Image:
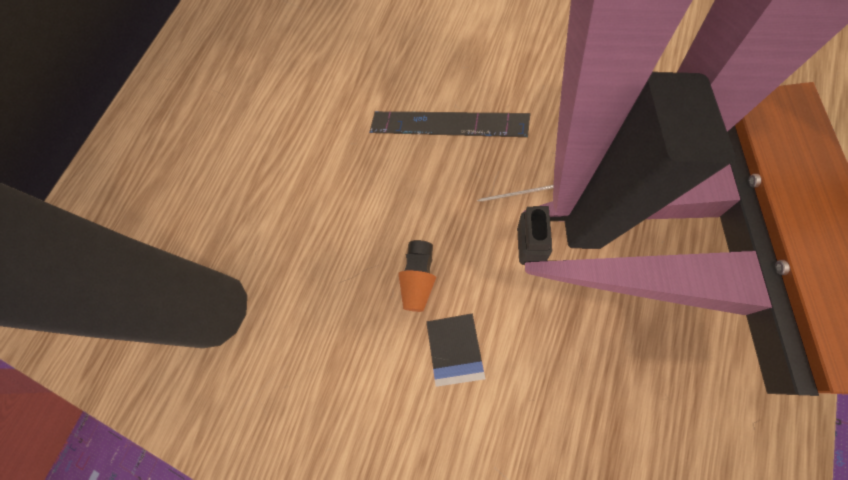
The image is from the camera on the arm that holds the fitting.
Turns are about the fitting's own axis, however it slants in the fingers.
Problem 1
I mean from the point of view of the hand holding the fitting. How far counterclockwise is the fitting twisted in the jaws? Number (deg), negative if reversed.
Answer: 0.0

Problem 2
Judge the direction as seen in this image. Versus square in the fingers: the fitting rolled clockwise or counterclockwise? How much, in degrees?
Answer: 0.0°
